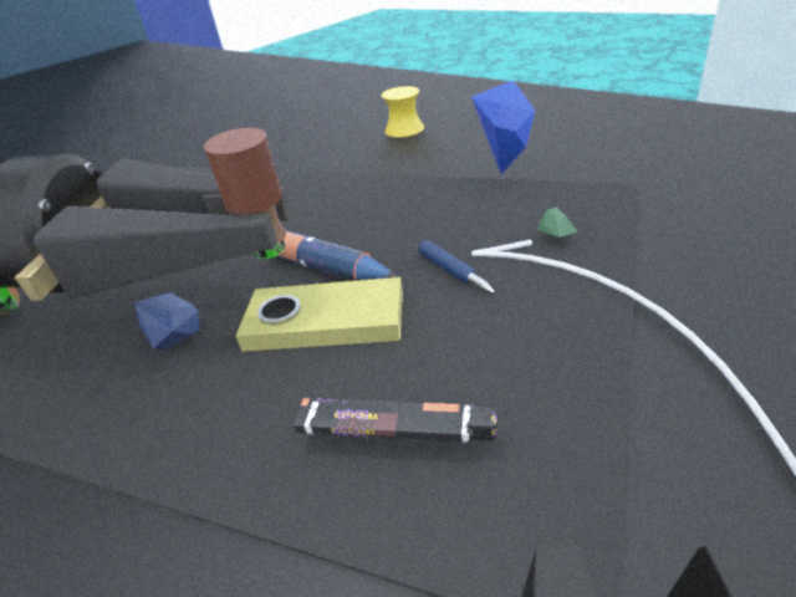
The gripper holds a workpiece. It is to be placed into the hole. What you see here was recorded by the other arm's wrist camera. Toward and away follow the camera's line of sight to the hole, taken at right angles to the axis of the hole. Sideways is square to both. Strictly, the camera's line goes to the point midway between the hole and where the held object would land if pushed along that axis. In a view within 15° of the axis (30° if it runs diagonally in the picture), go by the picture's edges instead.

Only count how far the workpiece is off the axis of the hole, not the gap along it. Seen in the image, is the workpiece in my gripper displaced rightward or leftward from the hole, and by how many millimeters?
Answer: Rightward, 4.2 mm
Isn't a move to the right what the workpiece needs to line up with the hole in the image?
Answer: No
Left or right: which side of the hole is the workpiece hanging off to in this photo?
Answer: right
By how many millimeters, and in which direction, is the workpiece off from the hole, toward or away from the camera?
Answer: 4.3 mm away from the camera
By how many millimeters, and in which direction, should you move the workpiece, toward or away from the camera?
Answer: 4.3 mm toward the camera
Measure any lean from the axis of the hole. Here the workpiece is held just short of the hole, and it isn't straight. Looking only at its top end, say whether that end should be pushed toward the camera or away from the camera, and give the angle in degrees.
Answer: Away from the camera, 3°
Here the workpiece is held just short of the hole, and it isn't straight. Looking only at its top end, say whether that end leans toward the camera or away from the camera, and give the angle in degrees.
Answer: Toward the camera, 3°
